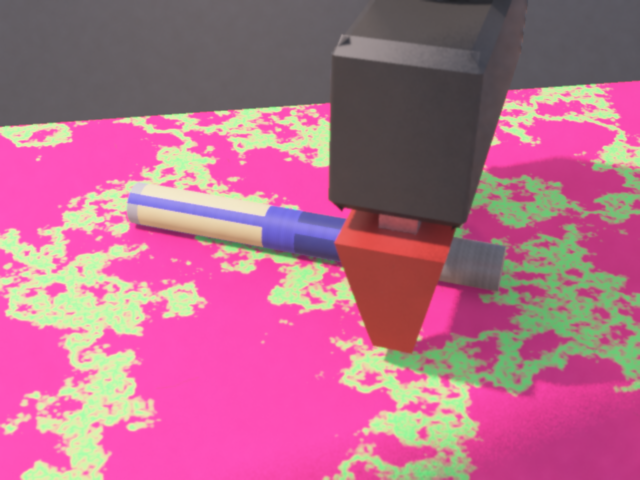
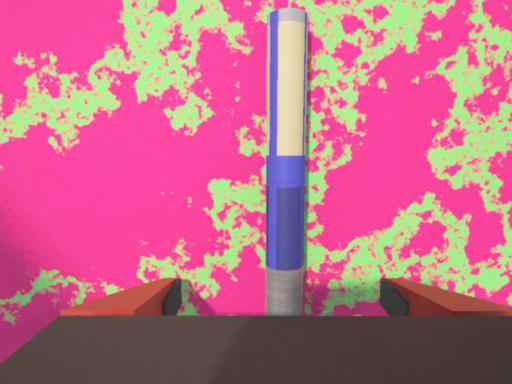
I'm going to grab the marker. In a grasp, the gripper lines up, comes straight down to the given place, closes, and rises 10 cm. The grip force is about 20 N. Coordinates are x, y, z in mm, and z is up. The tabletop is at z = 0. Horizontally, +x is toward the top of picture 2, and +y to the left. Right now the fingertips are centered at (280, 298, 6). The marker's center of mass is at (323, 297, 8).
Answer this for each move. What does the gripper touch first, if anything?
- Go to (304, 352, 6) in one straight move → The marker
